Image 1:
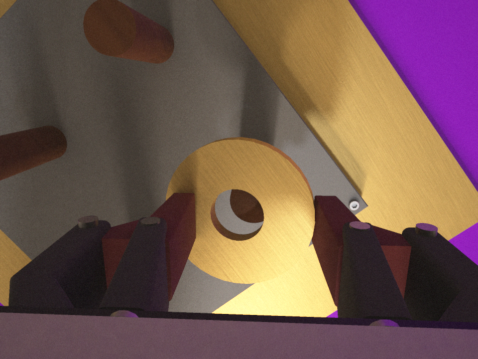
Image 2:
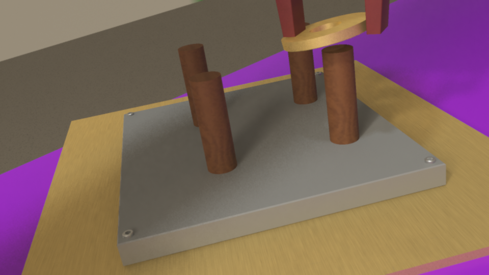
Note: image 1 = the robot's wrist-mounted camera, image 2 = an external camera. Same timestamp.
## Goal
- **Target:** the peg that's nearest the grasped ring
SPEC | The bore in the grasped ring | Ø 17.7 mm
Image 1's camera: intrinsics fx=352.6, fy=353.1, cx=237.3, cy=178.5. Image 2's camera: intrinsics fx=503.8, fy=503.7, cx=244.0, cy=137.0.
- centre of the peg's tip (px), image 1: (253, 200)
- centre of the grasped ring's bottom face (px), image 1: (240, 209)
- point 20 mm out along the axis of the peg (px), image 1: (253, 222)
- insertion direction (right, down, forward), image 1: [0.05, -0.27, 0.96]
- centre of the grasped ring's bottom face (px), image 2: (327, 36)
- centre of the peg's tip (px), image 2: (337, 48)
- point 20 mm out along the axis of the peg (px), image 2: (334, 11)
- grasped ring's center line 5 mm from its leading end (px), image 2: (325, 27)
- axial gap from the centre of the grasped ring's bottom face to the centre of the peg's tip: 7 mm
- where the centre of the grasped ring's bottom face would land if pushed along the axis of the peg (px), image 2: (328, 49)
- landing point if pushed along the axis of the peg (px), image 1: (241, 202)

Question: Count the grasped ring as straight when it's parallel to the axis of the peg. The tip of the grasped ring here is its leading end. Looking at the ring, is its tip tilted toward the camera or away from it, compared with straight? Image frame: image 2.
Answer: toward

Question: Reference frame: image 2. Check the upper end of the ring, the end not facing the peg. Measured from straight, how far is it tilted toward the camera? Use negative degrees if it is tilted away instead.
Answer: -3.3°

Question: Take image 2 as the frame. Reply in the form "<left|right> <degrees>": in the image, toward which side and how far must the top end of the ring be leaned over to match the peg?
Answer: right 9.1

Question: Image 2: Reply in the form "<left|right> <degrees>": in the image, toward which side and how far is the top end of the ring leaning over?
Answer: left 9.1

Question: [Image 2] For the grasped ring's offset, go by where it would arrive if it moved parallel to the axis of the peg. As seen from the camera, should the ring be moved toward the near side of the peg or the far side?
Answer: near

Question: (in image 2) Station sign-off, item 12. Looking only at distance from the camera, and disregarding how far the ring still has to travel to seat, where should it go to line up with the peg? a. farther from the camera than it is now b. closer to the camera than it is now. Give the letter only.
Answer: b
